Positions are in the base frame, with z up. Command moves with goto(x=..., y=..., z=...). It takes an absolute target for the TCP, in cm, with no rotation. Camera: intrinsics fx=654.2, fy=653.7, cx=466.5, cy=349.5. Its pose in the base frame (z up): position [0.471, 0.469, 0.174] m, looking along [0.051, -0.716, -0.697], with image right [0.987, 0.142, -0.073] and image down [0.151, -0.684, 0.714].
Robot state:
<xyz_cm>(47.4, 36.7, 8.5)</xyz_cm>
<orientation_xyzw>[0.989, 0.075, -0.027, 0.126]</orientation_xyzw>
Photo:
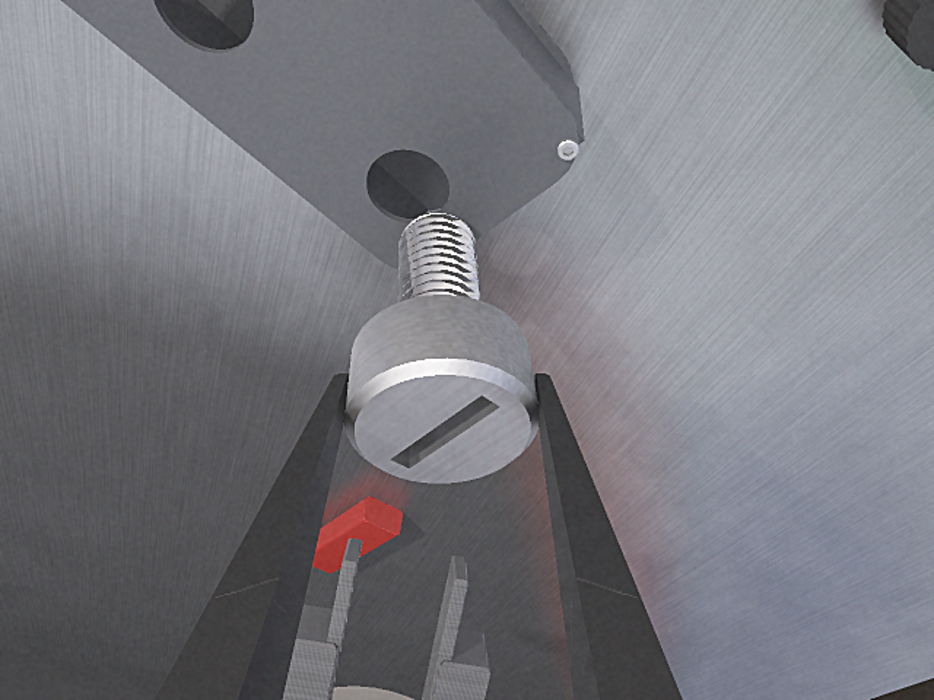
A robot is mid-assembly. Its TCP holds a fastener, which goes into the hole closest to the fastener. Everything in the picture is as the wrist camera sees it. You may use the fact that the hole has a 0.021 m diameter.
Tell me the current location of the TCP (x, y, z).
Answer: (47.4, 36.7, 8.5)
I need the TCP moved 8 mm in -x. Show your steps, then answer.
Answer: Now at (47.4, 36.7, 8.5)
Move by (-0.8, 0.0, 0.0)
x: 47.4 - 0.8 = 46.6
y: 36.7 + 0.0 = 36.7
z: 8.5 + 0.0 = 8.5
Answer: goto(x=46.6, y=36.7, z=8.5)
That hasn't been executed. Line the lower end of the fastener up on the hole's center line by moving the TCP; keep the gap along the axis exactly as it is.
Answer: goto(x=46.5, y=38.0, z=8.5)
